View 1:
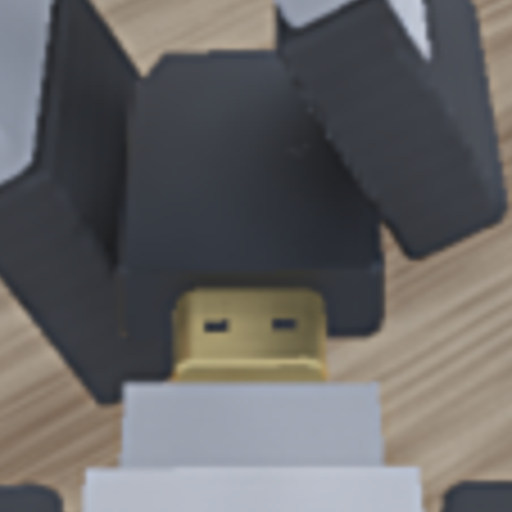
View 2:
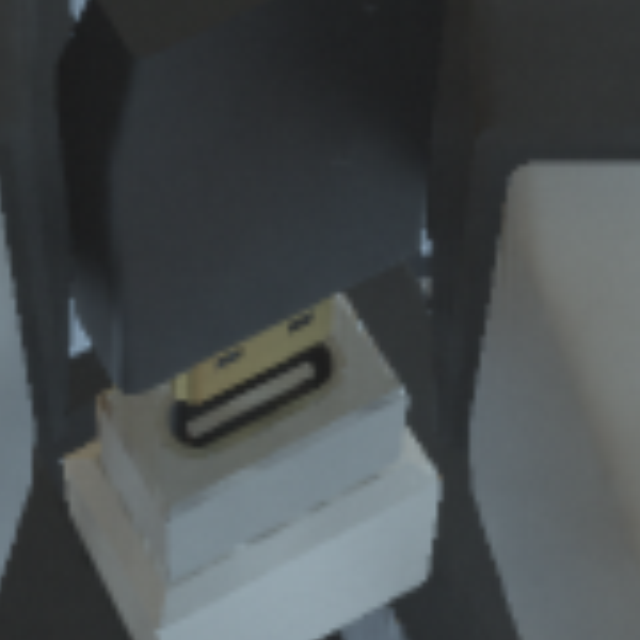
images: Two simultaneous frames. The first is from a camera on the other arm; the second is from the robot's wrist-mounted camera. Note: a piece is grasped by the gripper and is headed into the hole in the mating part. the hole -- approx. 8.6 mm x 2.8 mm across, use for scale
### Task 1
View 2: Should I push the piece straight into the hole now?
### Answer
Yes. It's lined up and straight, so push it straight in.

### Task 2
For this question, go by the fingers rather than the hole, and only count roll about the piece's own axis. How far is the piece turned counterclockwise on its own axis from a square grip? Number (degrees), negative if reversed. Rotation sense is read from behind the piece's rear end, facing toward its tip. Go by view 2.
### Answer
30
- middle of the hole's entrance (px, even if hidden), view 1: (251, 433)
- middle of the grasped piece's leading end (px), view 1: (250, 380)
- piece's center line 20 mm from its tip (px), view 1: (249, 183)
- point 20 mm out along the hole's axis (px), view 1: (250, 225)
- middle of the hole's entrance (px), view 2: (251, 392)
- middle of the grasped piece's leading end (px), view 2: (250, 350)
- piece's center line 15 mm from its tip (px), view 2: (250, 193)
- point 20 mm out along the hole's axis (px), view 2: (251, 189)
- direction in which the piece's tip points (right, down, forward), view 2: [0.04, 0.58, 0.82]
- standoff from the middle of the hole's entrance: 4.7 mm
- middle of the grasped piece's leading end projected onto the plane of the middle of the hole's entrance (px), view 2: (250, 393)
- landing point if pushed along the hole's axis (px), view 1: (250, 433)
